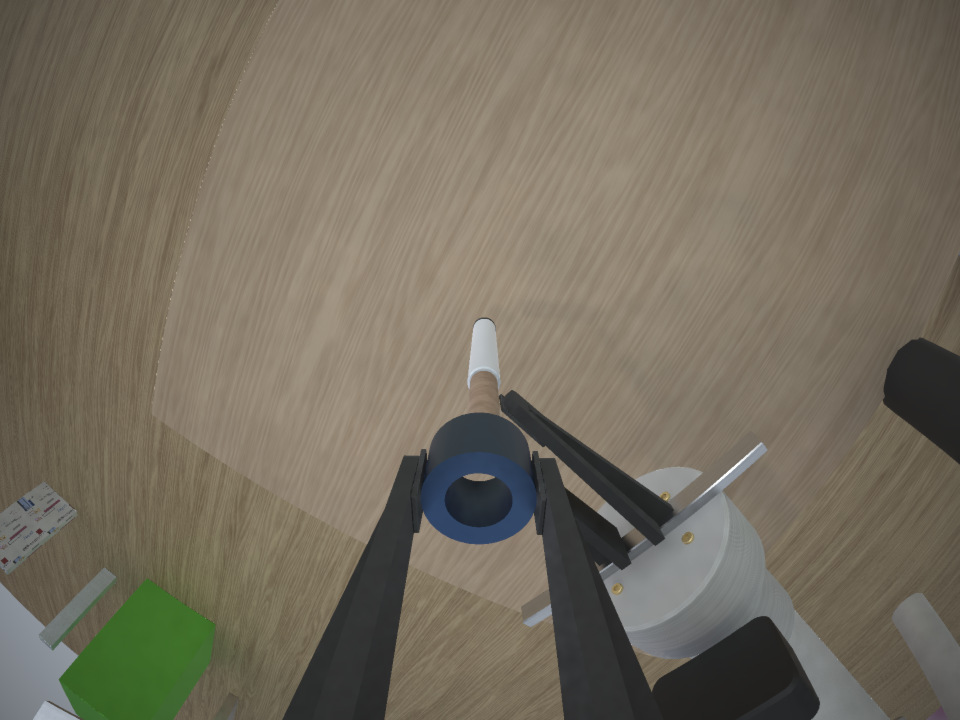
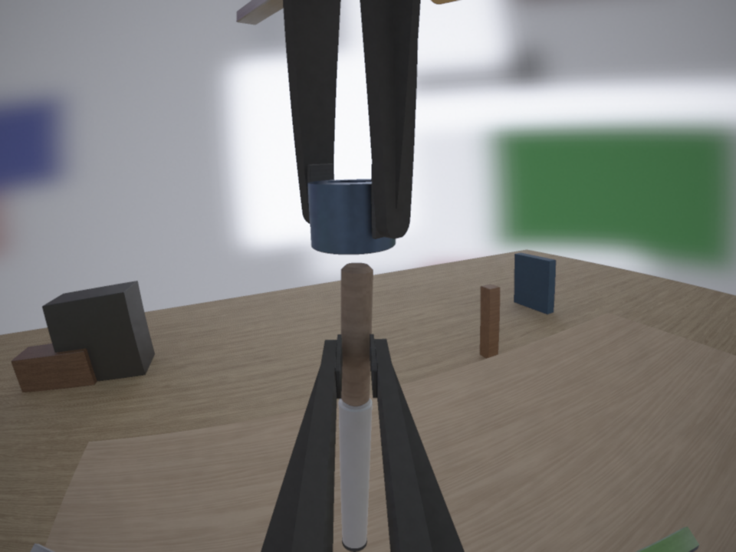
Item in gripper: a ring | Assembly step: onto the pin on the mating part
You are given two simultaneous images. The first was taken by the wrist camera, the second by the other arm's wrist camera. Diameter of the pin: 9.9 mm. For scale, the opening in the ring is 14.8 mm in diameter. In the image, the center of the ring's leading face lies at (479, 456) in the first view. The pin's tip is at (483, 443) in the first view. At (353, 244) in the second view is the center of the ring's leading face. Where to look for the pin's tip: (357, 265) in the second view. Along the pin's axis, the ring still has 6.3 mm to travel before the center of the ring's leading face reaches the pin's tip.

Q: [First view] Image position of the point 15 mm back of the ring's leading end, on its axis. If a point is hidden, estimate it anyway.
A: (478, 491)
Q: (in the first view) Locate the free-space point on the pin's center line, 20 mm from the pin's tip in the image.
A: (482, 481)
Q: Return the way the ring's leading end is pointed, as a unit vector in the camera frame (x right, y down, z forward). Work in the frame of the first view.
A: [0.01, -0.33, 0.94]
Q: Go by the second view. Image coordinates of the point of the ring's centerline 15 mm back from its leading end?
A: (352, 194)
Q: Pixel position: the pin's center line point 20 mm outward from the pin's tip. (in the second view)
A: (358, 198)
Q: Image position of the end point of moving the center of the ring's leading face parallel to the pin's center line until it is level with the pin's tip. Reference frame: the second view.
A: (353, 264)
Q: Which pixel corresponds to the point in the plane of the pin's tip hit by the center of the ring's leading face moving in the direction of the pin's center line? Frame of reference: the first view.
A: (479, 445)
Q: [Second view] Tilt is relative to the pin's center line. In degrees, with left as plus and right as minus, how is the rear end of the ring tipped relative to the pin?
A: +2.4°
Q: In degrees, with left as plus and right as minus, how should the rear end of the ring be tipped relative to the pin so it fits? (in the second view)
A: -2.4°
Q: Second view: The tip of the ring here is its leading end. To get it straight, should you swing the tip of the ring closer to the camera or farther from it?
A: closer
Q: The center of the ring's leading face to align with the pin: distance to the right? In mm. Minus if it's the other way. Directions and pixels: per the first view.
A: 0.9
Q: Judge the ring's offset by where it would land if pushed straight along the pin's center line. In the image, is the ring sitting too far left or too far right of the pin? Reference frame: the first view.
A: Left
